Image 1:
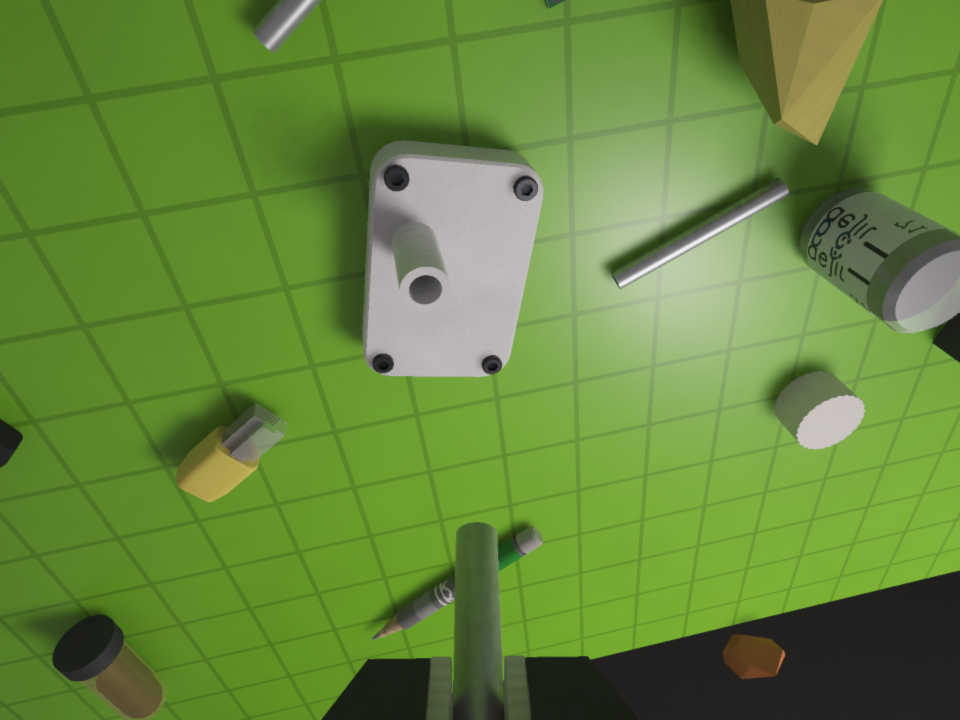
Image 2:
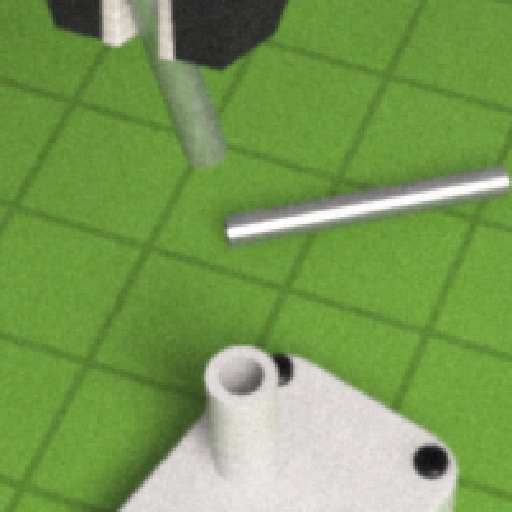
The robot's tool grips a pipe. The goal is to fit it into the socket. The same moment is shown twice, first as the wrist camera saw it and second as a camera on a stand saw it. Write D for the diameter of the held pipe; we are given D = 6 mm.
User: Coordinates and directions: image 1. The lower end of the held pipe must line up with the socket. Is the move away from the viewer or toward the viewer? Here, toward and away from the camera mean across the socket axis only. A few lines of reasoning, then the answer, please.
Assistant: Image 1: leading end at (476, 534), socket at (425, 290)
Image 2: leading end at (205, 150), socket at (241, 375)
Let g be the gap along the axis, d the offset away from image 1's camera, and s the offset to the right in image 1
s ≈ -0.8 mm
In image 1 it looks 36.0 mm out along the axis: 0.49 g + 0.87 d = 36.0
In image 2 it looks 31.0 mm out along the axis: 0.55 g - 0.77 d - 0.33 s = 31.0
Solving: g = 63.6 mm, d = 5.5 mm
Answer: toward
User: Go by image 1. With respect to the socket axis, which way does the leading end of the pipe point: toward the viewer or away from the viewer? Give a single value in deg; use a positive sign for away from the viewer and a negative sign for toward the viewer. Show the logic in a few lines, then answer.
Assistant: If it were straight, the pipe would be seen about 52° from end-on
It's seen about 56° from end-on
Its back end leans 56 - 52 = 4° away from the viewer, so its leading end points toward the viewer
Answer: -4
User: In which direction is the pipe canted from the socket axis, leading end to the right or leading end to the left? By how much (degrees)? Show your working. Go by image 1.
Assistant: Leading end at (476, 534)
20 mm back along its center line: (478, 676)
If it were straight, that would be at (506, 668)
The difference has a component of 29.6 px to the left
At about 8.36 px/mm, that's 29.6 / 8.36 = 3.5 mm
Its back end leans asin(3.5 / 20) = 10° that way, so its leading end points to the right
Answer: 10° right
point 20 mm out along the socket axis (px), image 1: (437, 339)
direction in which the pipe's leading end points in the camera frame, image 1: [-0.01, -0.64, 0.77]
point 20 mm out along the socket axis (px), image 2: (236, 303)
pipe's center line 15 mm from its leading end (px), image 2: (179, 79)
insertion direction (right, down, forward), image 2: [0.00, 0.60, 0.80]
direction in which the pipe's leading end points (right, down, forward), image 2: [0.18, 0.60, 0.78]
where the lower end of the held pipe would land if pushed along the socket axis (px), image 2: (224, 402)
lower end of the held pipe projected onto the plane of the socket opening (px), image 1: (426, 311)
